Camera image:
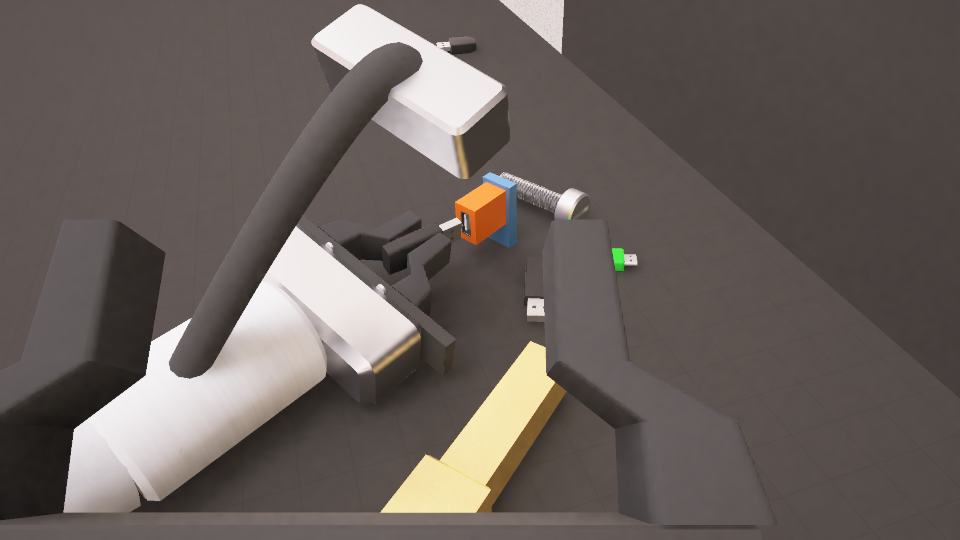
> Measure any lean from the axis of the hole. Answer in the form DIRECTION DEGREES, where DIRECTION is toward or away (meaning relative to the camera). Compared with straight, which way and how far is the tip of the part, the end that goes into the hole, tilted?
toward 11
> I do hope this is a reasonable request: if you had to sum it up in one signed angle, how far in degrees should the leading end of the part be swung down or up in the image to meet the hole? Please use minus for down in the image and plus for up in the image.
+9°
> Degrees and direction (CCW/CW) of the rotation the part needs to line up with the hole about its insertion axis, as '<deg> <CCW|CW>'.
12 CCW
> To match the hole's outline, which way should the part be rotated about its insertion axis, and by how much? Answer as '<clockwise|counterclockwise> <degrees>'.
counterclockwise 12
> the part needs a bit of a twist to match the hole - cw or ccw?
ccw
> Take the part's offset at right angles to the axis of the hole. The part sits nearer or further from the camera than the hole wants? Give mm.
Nearer, 1.7 mm.
